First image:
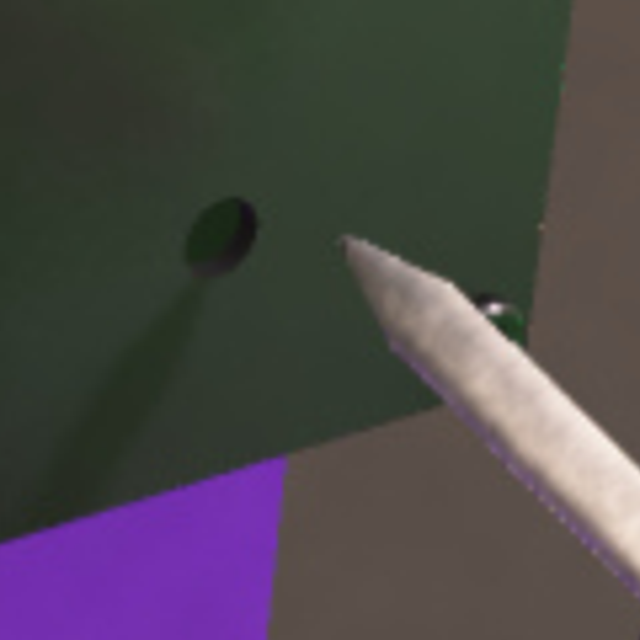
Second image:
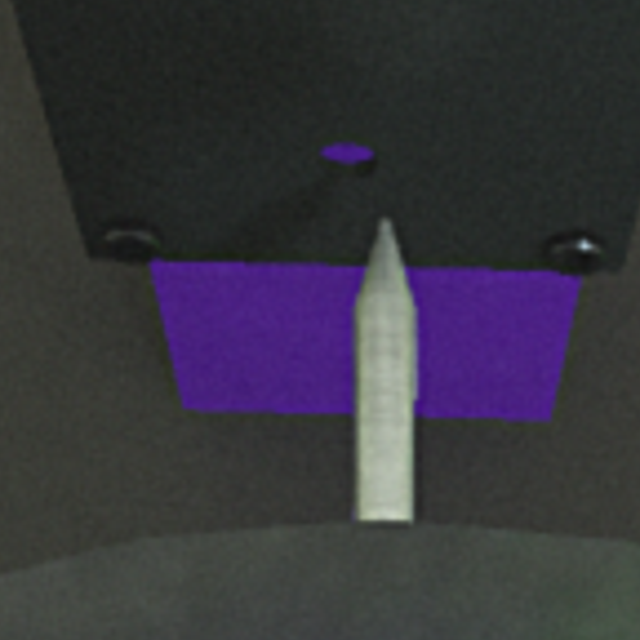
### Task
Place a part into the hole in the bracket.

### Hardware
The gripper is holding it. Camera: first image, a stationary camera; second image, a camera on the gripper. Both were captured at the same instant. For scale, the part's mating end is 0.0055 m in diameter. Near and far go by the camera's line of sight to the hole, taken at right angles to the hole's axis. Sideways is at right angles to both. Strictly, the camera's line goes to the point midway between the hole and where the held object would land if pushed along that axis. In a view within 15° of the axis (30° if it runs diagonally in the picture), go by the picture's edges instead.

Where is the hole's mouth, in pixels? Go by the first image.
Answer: x=221, y=238
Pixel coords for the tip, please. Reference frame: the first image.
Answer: x=345, y=240
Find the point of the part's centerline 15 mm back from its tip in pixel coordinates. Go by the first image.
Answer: x=488, y=382
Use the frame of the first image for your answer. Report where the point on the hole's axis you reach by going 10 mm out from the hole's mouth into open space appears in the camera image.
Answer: x=313, y=307
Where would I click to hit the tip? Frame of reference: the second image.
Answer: x=385, y=220
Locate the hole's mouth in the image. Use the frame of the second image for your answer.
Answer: x=346, y=162
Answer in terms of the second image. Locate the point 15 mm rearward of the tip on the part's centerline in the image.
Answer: x=383, y=382
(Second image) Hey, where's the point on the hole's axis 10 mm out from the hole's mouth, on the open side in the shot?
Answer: x=342, y=257
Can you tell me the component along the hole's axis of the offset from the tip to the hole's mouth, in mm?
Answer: 8
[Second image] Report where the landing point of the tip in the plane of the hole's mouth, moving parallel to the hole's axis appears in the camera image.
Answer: x=387, y=146
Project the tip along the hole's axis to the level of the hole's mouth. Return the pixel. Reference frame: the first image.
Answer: x=273, y=187
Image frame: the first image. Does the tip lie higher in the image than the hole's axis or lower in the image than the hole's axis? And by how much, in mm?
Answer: 5 mm higher
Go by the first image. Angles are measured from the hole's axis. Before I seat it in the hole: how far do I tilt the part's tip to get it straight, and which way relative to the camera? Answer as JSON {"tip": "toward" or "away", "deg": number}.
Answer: {"tip": "away", "deg": 8.2}
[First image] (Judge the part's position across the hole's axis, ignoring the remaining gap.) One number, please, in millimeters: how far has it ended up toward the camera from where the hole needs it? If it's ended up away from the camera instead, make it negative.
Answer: -1 mm
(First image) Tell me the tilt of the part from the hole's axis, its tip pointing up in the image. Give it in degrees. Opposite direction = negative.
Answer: 7.0
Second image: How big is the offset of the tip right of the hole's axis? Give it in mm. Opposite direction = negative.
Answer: 4
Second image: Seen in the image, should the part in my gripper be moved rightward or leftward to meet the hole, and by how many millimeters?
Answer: Leftward, 4 mm
